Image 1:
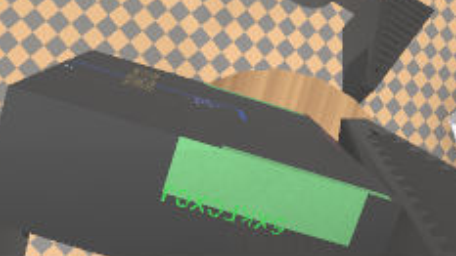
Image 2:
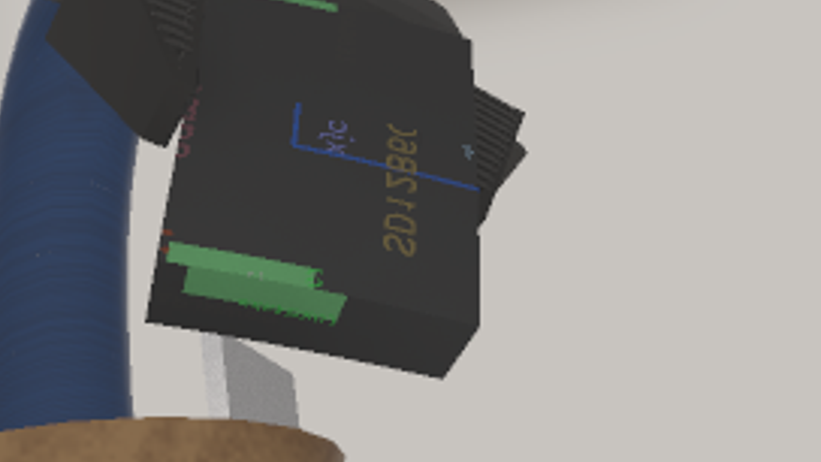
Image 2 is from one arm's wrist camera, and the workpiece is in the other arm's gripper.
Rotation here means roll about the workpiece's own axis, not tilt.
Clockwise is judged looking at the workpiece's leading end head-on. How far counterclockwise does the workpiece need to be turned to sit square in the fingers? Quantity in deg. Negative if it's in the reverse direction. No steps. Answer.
-17
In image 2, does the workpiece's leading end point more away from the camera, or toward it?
toward
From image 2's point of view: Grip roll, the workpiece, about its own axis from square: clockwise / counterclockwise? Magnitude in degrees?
counterclockwise, 17°
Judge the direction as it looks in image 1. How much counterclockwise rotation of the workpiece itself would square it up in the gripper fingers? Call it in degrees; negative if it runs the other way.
17
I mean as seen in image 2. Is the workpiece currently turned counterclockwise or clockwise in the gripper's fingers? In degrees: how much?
counterclockwise, 17°
